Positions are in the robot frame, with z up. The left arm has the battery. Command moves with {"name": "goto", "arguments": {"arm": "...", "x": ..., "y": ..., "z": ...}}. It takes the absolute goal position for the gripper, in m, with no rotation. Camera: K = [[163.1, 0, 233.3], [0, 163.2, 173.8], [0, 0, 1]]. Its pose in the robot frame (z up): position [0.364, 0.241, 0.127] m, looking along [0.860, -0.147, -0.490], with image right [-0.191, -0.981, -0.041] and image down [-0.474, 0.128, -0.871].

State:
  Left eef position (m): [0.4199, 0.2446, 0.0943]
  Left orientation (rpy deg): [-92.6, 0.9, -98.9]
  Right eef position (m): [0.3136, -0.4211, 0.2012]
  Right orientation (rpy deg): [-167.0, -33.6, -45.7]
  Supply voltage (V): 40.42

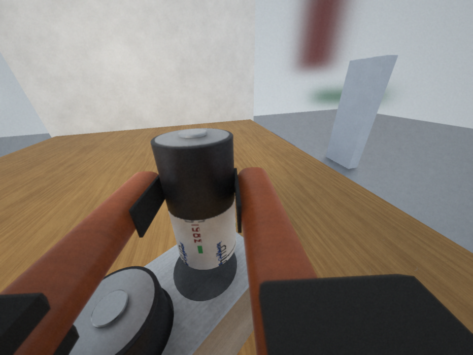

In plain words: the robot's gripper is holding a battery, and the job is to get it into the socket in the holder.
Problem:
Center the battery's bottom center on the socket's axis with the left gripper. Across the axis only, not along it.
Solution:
{"name": "goto", "arguments": {"arm": "left", "x": 0.4145, "y": 0.2468, "z": 0.0943}}
